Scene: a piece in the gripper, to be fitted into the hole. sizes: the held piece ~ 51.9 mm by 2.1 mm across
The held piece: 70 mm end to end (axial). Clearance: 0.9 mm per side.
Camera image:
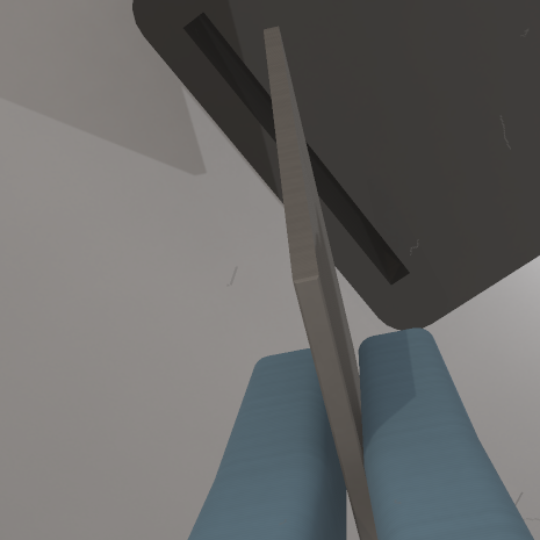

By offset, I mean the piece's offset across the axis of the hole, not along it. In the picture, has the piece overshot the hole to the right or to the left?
It has overshot to the right.
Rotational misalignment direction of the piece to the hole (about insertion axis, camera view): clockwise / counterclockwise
clockwise
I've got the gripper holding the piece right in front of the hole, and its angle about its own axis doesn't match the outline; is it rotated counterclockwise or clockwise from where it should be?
It's rotated 24° clockwise from where it should be.
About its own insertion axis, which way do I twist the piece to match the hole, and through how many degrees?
Counterclockwise, through 24 degrees.
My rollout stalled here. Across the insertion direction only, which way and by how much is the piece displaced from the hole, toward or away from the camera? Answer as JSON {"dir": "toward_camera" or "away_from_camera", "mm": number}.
{"dir": "away_from_camera", "mm": 1.0}
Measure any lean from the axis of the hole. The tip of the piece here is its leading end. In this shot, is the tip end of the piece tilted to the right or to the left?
It's tilted to the left.
